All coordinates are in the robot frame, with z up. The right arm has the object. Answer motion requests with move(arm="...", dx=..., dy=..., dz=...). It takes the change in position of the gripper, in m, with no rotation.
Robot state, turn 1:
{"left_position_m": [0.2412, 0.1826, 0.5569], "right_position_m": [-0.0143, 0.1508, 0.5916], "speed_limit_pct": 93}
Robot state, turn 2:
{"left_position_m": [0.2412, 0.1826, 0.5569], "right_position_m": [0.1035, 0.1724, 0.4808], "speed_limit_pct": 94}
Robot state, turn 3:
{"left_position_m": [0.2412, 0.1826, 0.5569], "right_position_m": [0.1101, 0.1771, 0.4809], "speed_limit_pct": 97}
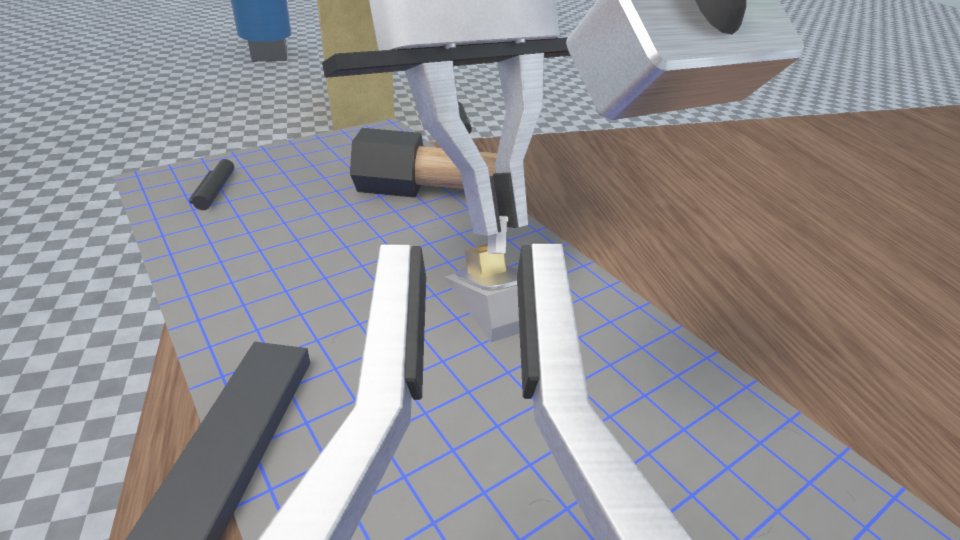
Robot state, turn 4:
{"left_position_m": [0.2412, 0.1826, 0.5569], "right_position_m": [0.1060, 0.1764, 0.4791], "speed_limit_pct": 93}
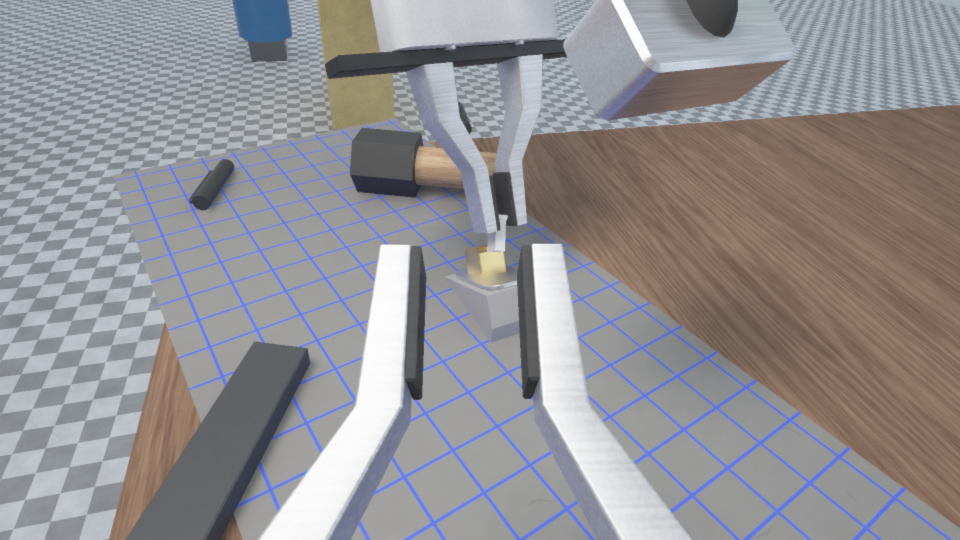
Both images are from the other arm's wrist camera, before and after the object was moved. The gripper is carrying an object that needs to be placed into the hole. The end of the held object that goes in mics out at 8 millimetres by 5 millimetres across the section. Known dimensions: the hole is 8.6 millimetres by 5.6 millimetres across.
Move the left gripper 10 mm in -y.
move(arm="left", dx=0.0000, dy=-0.0100, dz=0.0000)
